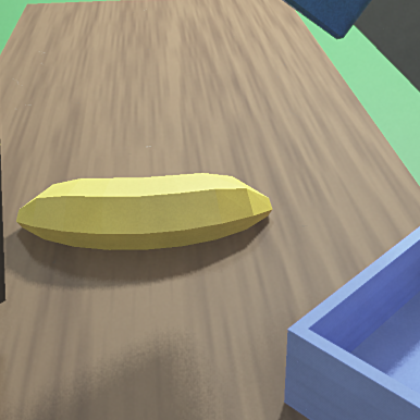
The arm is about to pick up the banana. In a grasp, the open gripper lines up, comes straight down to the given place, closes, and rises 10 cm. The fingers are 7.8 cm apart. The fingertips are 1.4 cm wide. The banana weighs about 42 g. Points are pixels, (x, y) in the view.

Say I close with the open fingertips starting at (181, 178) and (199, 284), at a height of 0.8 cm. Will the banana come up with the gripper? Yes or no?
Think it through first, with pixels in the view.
Way in: clear.
The fingers overlap it by 1.7 cm from their tips.
Width at the pads: 2.9 cm
Once gripped, the pads press on it head-on.
Weight: about 42 g
Center of mass: (143, 211), 1.6 cm horizontally from the middle of where it's gripped
The pads can hold that.
Answer: Yes
